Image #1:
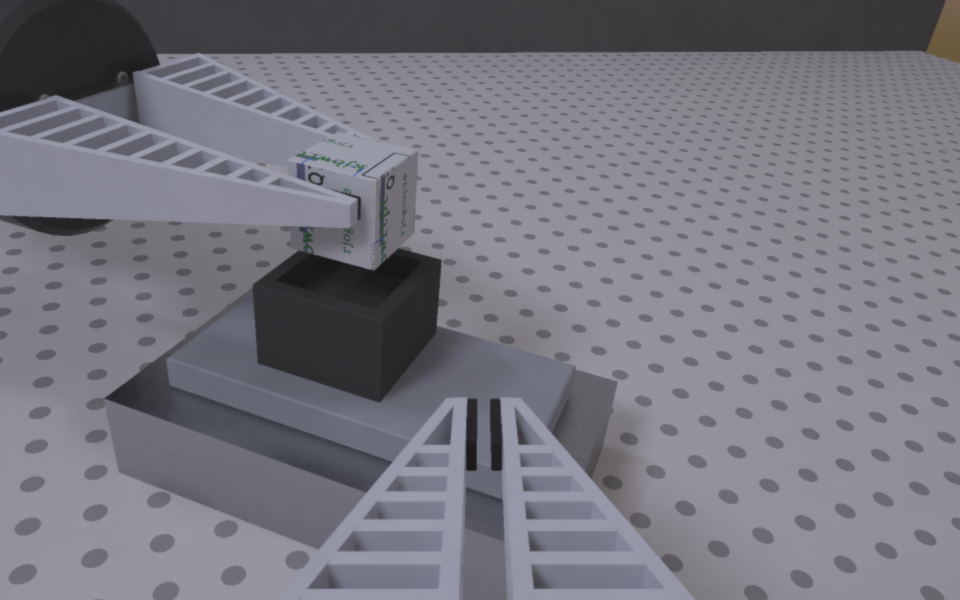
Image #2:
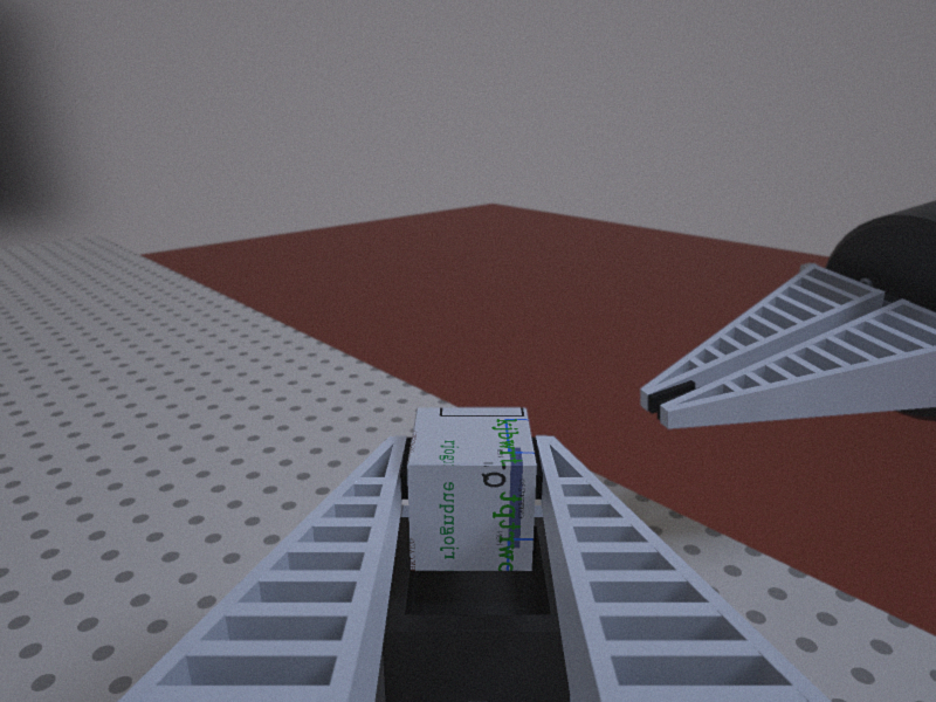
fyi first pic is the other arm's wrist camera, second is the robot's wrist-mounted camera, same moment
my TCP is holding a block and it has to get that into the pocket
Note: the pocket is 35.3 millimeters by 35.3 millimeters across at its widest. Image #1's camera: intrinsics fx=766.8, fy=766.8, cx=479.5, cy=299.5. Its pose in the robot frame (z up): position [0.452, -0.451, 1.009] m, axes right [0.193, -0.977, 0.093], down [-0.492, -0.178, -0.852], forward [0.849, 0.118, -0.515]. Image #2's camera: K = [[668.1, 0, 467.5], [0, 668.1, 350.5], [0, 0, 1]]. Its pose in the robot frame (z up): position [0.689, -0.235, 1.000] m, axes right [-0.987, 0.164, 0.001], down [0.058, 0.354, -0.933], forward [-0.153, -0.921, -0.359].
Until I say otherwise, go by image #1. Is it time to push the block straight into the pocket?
Yes. It's lined up and straight, so slide it straight in.
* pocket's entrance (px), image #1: (351, 270)
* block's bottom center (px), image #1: (354, 241)
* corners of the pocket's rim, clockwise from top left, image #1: (275, 280), (331, 237), (422, 261), (375, 309)
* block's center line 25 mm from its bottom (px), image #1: (355, 168)
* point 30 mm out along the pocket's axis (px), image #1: (352, 186)
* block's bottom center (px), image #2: (471, 534)
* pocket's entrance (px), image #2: (476, 566)
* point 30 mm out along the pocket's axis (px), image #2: (477, 468)
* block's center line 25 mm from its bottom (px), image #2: (471, 450)
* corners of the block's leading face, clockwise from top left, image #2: (420, 503), (521, 503), (529, 570), (412, 570)
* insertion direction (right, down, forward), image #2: [0.00, 0.93, 0.36]
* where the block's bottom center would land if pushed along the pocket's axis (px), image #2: (470, 566)
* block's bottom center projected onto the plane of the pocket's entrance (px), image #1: (354, 268)
